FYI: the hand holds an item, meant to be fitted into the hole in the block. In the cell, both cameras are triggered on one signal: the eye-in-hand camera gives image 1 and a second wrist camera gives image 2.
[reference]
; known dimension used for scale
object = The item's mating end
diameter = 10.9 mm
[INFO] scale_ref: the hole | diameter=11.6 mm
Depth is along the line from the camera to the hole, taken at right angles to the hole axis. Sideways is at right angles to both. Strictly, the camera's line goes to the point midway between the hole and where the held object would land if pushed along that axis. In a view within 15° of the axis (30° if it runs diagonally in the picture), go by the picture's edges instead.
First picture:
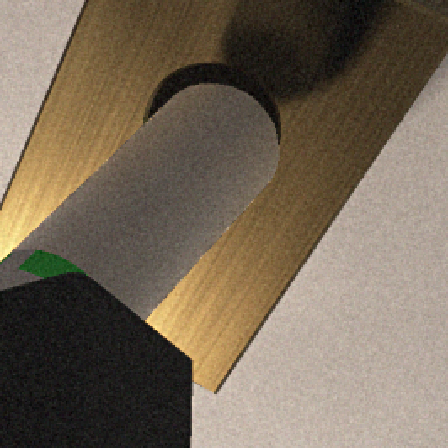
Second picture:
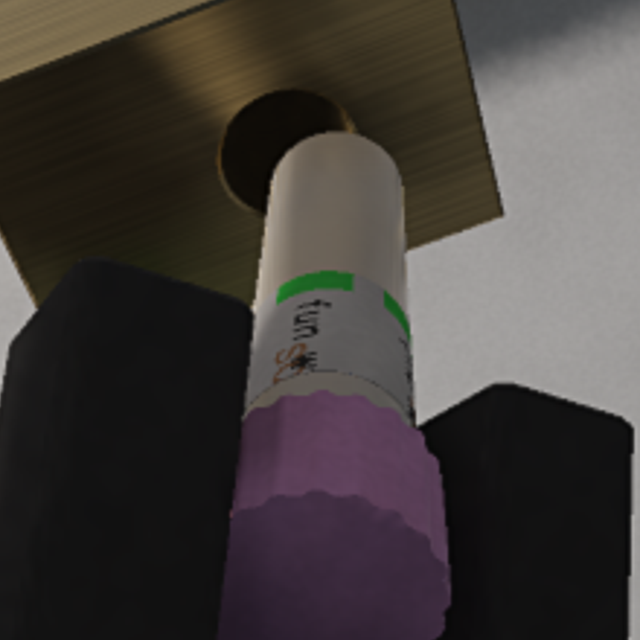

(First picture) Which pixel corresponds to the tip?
[222, 138]
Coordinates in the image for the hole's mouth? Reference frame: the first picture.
[210, 128]
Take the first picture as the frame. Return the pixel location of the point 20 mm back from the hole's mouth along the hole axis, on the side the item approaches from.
[142, 233]
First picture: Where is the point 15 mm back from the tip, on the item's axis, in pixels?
[132, 230]
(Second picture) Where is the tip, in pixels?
[336, 191]
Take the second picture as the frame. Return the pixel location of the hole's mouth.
[288, 156]
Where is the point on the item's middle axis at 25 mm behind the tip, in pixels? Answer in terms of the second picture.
[330, 332]
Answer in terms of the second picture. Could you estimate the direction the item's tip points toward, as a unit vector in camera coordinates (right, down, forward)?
[0.08, -0.56, 0.83]
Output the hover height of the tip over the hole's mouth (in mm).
6
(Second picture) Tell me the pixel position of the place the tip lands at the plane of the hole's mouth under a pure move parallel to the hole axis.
[323, 159]
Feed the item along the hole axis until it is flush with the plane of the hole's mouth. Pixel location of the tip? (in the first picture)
[239, 110]
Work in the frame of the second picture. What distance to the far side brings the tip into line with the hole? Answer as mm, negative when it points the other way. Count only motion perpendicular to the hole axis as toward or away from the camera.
-2
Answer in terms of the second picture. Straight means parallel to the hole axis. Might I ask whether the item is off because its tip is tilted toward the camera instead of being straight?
No
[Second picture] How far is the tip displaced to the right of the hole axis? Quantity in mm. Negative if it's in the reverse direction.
3
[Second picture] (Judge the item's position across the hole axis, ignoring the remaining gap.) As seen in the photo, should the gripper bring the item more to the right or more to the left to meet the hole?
It should bring it more to the left.
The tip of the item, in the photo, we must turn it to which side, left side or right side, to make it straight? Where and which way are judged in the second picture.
left
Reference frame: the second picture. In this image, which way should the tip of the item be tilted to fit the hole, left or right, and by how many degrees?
Left, 10 degrees
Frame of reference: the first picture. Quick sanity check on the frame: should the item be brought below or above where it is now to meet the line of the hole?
Below
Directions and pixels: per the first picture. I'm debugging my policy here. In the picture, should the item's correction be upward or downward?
Downward
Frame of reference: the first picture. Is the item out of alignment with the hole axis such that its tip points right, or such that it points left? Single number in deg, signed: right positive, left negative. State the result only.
11
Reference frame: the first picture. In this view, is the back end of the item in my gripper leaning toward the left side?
Yes
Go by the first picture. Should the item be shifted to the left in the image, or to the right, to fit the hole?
It should be shifted to the left.
